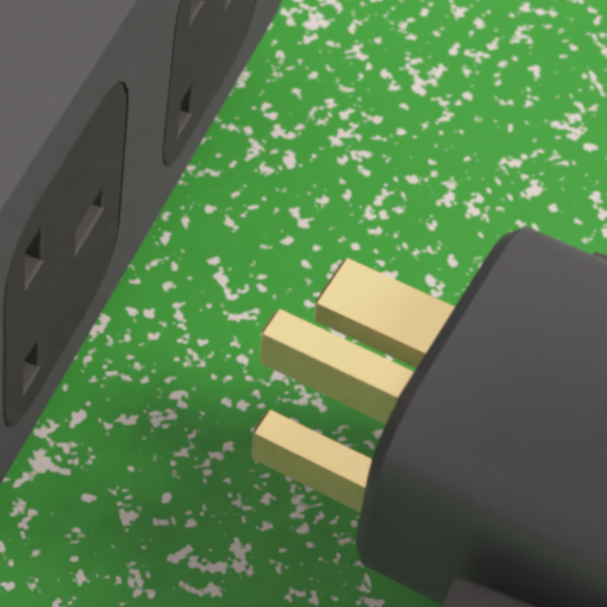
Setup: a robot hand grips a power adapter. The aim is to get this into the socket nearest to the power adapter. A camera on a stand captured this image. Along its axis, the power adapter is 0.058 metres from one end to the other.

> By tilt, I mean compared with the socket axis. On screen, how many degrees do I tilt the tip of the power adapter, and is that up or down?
4°, down
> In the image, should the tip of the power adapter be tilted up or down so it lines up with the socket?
down
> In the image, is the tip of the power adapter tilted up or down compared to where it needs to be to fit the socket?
up
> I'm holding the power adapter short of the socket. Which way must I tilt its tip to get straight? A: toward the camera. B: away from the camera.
A
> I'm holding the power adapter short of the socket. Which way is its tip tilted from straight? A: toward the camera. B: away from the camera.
B
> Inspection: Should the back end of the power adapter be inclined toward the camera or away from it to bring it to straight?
The back end should be inclined 6° away from the camera.
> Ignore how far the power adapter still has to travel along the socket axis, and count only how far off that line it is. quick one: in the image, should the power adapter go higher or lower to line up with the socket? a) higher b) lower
b
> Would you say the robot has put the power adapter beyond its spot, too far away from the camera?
Yes
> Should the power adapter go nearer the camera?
Yes
